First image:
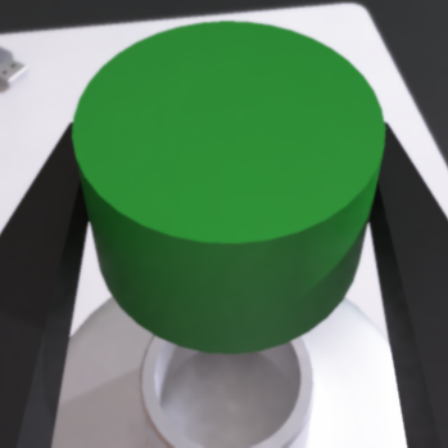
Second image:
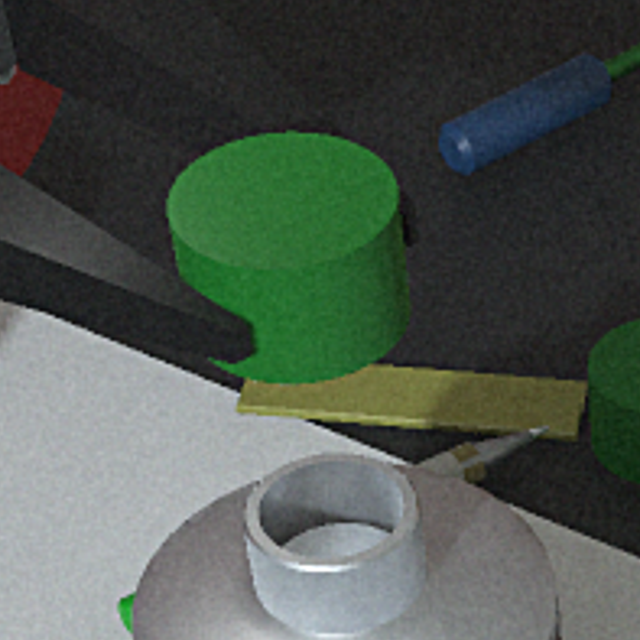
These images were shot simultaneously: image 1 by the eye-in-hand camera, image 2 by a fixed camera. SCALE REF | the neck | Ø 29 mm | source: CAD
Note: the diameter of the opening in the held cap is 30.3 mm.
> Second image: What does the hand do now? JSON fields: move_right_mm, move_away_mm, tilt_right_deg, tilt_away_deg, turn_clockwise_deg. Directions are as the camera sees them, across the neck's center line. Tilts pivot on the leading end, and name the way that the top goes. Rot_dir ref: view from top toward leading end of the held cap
{"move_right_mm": 0.1, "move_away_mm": 0.1, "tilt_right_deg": 0, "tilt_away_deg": 0, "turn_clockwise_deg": 0}
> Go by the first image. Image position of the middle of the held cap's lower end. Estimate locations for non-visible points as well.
(228, 228)
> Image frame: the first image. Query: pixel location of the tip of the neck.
(227, 372)
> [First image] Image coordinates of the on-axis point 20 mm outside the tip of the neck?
(227, 306)
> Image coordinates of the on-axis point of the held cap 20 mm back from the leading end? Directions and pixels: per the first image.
(228, 116)
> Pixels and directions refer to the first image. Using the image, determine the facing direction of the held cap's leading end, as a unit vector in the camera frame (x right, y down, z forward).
[0.00, 0.76, 0.65]
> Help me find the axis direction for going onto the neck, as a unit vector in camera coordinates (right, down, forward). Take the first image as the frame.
[0.00, 0.76, 0.65]
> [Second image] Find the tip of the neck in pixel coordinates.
(331, 508)
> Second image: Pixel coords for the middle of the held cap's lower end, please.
(300, 315)
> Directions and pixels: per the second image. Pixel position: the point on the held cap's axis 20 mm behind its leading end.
(283, 201)
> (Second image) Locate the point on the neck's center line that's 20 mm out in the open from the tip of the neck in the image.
(315, 411)
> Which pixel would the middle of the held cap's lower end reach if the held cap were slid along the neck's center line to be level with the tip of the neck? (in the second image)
(330, 509)
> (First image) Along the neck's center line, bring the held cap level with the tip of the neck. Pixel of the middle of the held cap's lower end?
(228, 372)
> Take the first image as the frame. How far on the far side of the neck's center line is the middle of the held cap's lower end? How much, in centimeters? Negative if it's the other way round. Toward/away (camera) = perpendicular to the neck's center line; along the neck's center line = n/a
0.01
